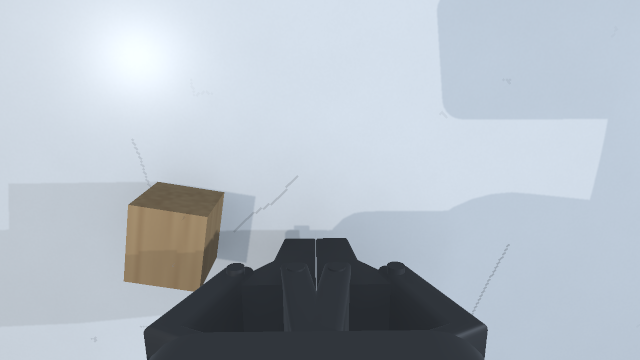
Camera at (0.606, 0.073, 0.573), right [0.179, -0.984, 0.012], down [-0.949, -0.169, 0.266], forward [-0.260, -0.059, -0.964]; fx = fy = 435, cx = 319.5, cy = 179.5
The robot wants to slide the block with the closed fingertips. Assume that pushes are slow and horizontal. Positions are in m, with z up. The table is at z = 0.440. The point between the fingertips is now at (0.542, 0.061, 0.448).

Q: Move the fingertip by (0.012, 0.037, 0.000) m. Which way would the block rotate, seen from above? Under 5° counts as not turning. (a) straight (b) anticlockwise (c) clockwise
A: b

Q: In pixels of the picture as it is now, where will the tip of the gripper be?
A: (203, 217)

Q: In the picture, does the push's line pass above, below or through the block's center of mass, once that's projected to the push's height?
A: Above it

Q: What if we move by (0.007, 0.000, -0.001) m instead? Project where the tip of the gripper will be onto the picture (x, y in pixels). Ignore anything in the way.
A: (319, 251)
